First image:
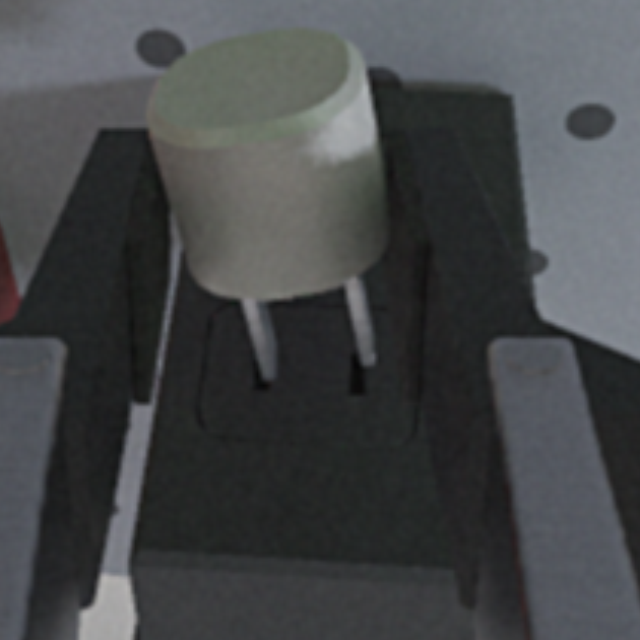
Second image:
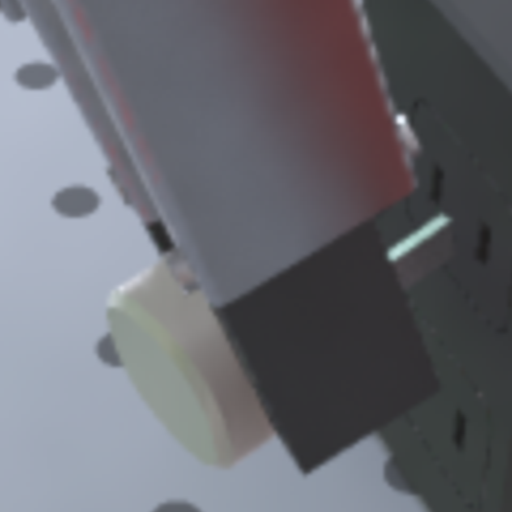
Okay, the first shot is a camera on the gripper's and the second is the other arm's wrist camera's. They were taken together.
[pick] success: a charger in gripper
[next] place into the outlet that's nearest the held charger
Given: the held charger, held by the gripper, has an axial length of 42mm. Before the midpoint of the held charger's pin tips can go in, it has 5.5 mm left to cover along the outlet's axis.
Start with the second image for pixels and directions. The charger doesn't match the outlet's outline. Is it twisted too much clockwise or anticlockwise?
anticlockwise
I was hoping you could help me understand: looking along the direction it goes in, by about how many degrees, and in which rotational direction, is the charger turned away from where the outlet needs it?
4° counterclockwise
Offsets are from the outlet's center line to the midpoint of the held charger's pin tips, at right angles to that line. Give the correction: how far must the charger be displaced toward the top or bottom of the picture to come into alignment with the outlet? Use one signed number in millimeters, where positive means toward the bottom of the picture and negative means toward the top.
+2 mm
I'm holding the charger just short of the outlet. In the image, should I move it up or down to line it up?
down
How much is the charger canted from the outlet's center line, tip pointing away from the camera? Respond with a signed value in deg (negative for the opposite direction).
+1
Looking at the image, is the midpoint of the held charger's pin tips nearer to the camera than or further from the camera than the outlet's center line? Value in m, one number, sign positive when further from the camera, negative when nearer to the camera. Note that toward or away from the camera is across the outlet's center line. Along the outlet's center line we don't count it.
-0.001
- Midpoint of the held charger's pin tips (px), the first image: [319, 357]
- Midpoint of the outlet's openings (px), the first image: [309, 370]
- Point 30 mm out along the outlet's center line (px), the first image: [313, 213]
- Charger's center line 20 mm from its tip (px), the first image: [289, 233]
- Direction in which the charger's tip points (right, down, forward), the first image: [0.19, 0.84, 0.50]
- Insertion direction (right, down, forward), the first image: [0.00, 0.74, 0.67]
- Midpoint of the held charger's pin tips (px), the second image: [419, 209]
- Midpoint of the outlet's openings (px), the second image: [459, 215]
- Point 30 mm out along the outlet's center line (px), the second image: [253, 279]
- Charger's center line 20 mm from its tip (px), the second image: [300, 291]
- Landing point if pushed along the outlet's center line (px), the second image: [455, 198]
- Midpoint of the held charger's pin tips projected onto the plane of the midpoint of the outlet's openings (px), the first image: [318, 383]
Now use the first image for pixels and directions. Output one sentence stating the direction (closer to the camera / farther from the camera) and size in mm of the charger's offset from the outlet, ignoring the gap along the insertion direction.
The charger is 2 mm closer to the camera.
